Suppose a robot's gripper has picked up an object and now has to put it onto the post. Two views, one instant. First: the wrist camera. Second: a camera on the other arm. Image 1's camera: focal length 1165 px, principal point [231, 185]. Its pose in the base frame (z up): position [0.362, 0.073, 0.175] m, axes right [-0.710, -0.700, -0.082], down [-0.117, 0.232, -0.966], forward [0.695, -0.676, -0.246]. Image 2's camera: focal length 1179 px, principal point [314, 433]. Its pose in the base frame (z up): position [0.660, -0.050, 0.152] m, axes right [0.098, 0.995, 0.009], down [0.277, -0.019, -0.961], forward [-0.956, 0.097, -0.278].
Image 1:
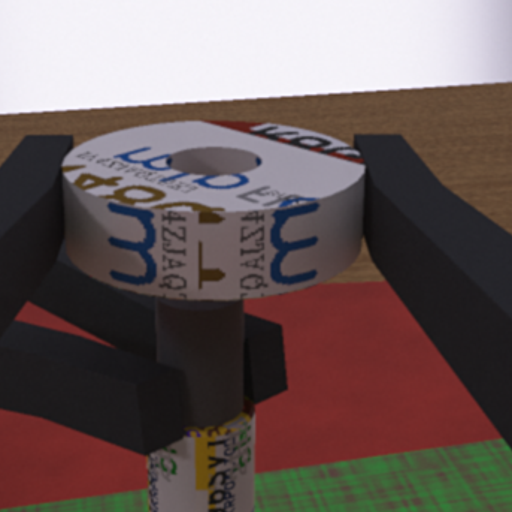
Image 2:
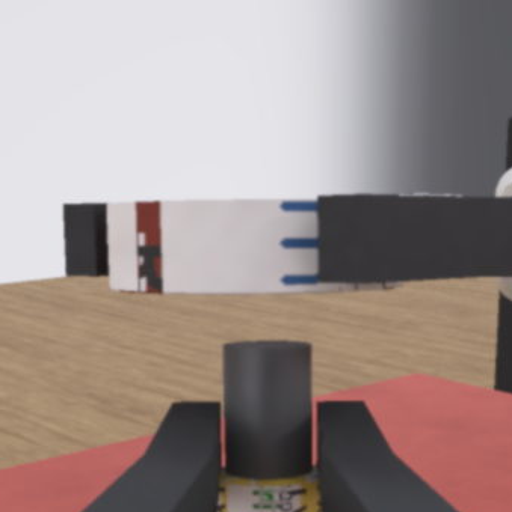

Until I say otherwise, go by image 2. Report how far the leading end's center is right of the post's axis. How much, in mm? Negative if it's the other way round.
-1.3
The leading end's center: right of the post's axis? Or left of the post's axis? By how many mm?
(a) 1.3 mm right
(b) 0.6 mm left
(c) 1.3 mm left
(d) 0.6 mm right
c
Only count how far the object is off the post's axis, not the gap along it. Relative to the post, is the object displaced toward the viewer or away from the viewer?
Away from the viewer
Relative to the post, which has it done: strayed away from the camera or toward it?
away
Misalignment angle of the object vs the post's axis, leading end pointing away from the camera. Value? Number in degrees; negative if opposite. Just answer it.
0
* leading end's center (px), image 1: [214, 240]
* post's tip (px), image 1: [199, 292]
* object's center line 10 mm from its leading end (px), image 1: [213, 176]
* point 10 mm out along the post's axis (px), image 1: [199, 230]
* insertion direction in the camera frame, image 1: [0.00, 0.95, 0.32]
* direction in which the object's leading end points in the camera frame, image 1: [0.00, 0.95, 0.32]
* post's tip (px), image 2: [267, 344]
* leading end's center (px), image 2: [257, 287]
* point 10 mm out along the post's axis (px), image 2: [266, 277]
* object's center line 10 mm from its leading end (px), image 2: [256, 219]
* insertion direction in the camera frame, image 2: [0.01, 0.99, 0.17]
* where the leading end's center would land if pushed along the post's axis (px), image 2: [258, 343]
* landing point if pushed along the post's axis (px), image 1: [214, 293]
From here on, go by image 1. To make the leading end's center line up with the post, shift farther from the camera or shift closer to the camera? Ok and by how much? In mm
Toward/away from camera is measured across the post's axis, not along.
farther, 0.5 mm
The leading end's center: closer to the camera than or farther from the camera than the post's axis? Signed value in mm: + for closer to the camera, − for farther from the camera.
0.5
